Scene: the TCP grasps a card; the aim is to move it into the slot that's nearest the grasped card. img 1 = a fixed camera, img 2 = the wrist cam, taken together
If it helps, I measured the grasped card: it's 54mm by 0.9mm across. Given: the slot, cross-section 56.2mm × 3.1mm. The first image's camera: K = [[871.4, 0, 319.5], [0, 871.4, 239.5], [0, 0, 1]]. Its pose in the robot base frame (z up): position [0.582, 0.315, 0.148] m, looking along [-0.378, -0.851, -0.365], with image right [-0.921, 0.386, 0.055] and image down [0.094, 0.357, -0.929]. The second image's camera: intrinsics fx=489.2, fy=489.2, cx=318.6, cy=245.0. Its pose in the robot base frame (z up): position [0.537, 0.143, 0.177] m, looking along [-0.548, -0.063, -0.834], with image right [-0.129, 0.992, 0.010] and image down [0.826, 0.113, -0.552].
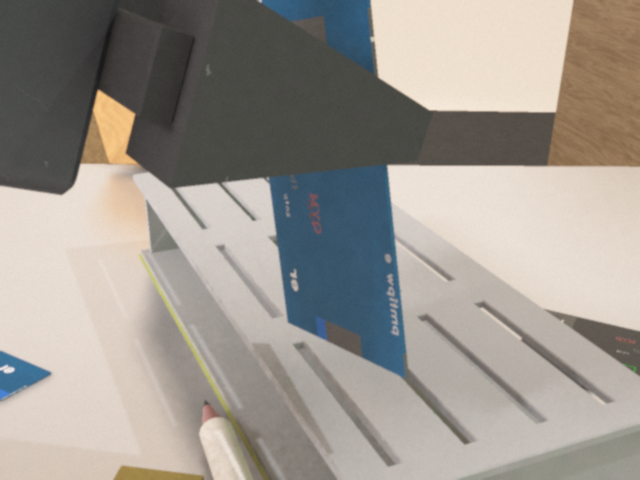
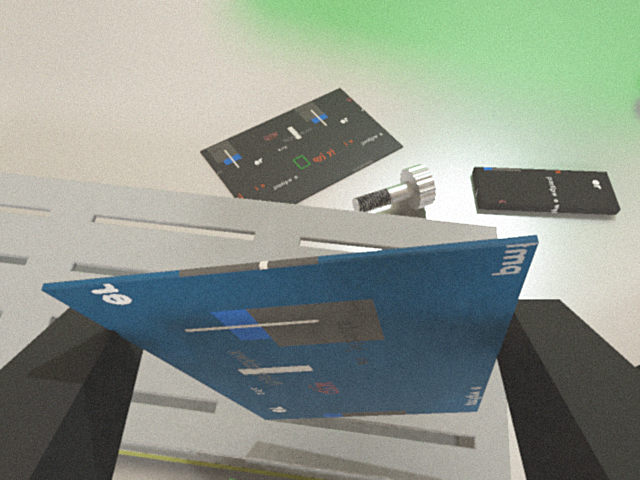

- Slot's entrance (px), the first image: (340, 395)
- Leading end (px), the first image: (341, 347)
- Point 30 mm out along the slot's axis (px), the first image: (339, 282)
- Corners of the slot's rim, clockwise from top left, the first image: (292, 343), (303, 340), (401, 461), (388, 465)
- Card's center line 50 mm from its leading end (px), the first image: (316, 136)
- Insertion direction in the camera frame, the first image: [0.02, 0.92, 0.39]
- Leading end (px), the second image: (367, 414)
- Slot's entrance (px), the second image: (371, 428)
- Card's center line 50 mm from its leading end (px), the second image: (330, 359)
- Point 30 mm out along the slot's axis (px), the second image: (383, 407)
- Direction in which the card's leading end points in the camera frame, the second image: [0.21, 0.48, 0.85]
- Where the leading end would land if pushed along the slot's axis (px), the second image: (363, 422)
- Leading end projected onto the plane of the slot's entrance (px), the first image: (342, 389)

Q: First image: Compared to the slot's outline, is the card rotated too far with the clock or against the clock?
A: against

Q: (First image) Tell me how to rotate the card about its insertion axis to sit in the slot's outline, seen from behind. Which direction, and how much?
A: Clockwise, 7.4 degrees

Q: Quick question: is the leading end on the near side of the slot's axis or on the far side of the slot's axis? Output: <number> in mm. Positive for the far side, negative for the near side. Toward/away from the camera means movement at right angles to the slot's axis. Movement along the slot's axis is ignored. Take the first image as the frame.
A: 2.6

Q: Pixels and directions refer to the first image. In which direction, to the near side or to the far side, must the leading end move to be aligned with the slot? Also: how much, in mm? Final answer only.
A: Near side, 2.6 mm

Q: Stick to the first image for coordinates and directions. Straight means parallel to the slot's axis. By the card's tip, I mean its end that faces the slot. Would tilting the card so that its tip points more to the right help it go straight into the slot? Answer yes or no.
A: no

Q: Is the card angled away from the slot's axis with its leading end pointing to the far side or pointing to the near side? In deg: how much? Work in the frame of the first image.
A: Near side, 10.5 deg
